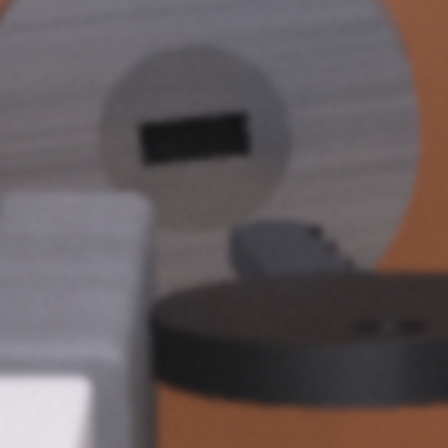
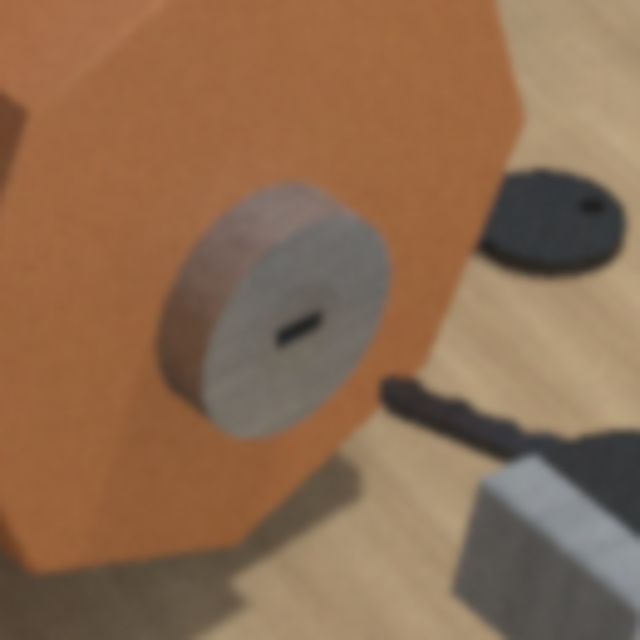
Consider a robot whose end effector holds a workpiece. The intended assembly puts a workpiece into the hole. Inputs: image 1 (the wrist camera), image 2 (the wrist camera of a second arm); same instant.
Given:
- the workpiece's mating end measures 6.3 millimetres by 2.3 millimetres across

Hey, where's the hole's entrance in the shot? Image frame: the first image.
(194, 138)
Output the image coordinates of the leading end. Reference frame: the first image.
(273, 237)
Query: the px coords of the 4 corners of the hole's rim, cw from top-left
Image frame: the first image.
(136, 122), (246, 110), (252, 155), (142, 167)
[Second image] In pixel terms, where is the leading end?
(383, 386)
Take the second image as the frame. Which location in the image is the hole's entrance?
(298, 329)
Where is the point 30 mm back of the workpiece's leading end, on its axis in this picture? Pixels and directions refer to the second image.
(604, 480)
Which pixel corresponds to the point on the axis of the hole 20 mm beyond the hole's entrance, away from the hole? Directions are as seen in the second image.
(421, 417)
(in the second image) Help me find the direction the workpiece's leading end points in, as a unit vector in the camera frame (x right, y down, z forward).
[-0.75, -0.38, 0.54]
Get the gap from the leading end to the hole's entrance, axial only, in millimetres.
9.7 mm
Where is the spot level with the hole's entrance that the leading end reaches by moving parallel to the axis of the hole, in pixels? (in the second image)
(324, 344)
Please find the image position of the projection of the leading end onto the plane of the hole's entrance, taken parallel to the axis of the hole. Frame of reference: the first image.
(271, 195)
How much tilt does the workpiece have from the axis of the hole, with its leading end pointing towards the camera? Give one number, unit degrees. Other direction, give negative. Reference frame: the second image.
1
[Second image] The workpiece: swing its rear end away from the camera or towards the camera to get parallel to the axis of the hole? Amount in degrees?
towards, 1°
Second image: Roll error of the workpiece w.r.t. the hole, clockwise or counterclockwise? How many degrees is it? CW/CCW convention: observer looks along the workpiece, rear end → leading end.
clockwise, 6°
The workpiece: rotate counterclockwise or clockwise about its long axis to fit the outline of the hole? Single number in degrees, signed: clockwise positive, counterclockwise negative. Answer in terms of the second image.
-6
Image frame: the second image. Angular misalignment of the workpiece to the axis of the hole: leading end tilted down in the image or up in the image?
down
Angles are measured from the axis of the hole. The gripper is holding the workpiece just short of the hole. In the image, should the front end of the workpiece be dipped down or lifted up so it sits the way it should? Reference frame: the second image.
up
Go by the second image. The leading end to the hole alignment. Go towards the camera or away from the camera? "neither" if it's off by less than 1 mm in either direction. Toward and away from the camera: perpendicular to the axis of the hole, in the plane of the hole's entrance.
towards
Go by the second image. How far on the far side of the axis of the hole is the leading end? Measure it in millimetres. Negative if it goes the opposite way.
6.1
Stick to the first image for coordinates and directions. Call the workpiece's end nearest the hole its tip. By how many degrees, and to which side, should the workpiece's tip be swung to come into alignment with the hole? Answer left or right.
7 degrees, right
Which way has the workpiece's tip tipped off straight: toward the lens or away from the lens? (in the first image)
Away from the lens, by 8°.
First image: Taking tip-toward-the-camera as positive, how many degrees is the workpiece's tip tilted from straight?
-8 degrees
